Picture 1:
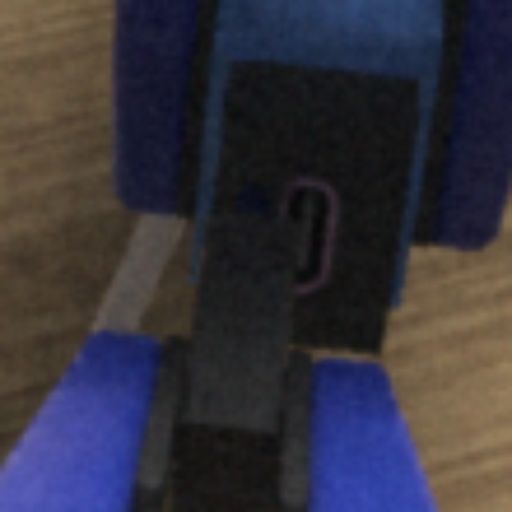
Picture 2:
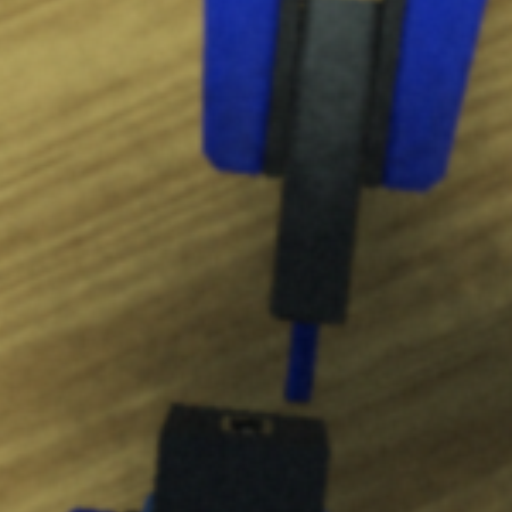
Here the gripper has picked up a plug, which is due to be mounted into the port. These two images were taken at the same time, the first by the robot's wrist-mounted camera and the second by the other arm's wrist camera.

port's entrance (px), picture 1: (305, 236)
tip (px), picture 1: (251, 229)
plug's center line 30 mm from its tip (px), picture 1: (224, 470)
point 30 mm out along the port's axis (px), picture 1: (285, 474)
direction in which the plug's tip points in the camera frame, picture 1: [0.10, -0.55, 0.83]
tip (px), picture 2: (297, 397)
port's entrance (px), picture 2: (246, 425)
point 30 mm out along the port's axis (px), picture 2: (284, 76)
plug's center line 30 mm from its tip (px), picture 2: (336, 42)
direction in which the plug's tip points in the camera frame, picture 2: [-0.09, 0.98, 0.20]
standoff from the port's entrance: 3.1 mm
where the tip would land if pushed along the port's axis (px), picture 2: (293, 433)
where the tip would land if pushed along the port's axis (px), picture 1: (253, 208)

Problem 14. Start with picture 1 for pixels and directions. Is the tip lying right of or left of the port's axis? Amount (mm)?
left, 4.1 mm

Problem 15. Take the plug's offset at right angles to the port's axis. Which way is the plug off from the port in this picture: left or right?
left

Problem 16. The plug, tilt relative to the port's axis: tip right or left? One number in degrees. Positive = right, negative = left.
0

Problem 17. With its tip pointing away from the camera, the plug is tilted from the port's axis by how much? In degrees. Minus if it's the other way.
0

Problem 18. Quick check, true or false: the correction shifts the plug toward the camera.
False

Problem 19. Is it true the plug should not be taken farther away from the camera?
No
